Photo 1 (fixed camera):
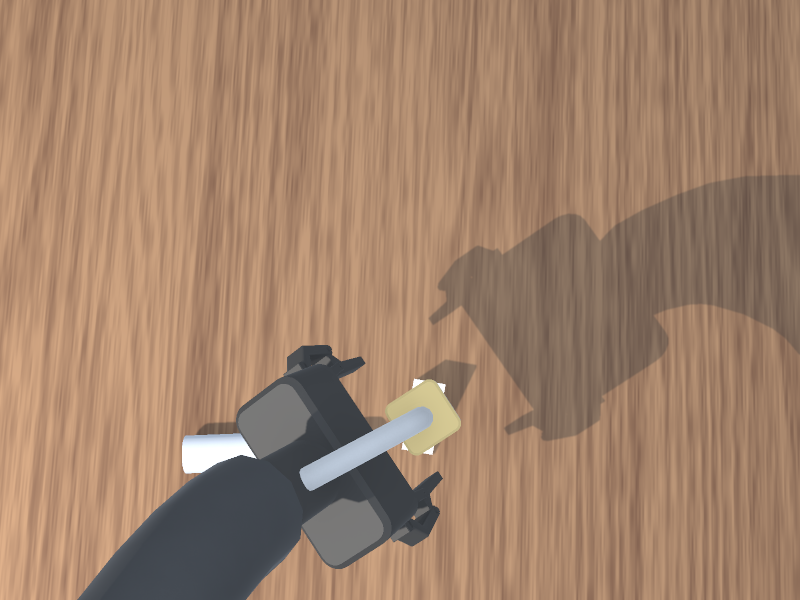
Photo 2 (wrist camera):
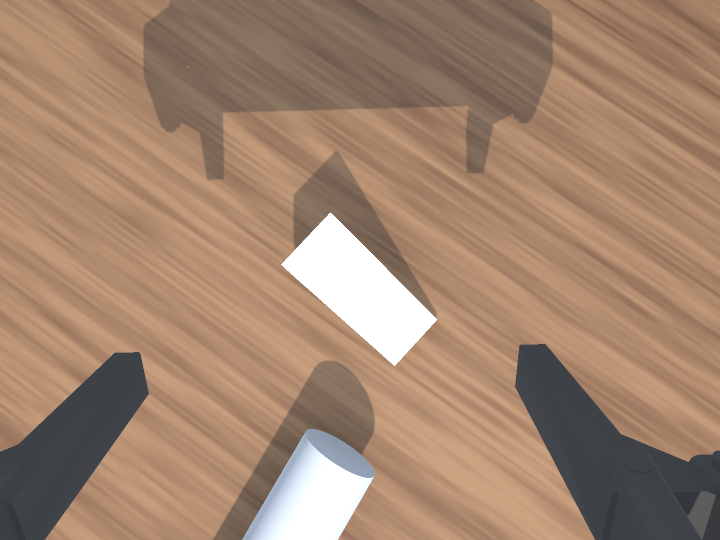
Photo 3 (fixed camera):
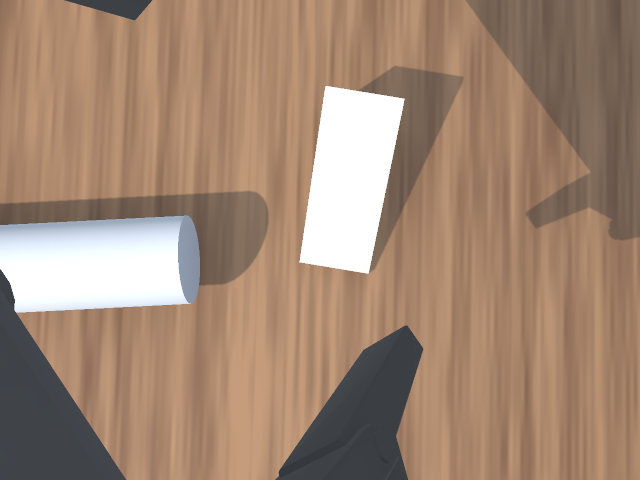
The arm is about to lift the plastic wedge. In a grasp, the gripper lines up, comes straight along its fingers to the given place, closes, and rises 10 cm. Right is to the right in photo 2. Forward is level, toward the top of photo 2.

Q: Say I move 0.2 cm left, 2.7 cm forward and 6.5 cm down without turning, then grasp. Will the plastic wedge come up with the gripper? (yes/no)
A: yes
